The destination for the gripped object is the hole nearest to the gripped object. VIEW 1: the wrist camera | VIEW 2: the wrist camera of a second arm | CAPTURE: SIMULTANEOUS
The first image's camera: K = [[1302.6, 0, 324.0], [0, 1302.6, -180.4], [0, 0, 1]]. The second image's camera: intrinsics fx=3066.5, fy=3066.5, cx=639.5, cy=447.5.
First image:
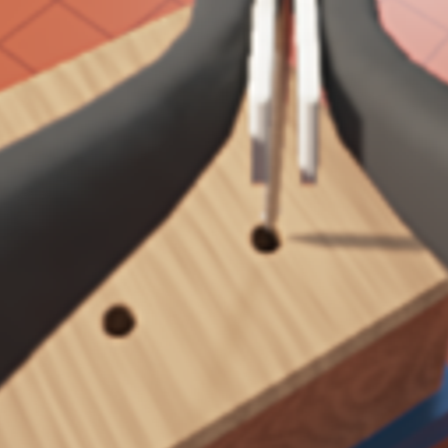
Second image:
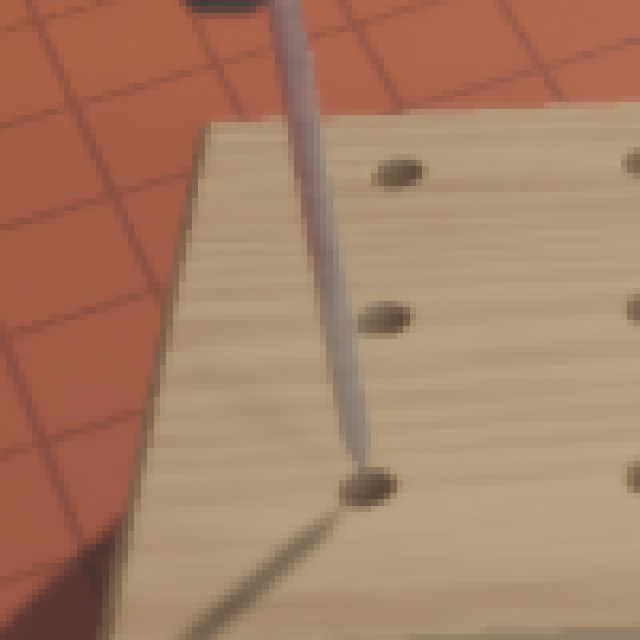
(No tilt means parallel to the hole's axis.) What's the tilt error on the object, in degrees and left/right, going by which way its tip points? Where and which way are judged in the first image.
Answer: 2° left
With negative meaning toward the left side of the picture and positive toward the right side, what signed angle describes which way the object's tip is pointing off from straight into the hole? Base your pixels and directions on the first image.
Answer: -2°
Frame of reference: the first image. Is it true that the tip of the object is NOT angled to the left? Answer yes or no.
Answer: no
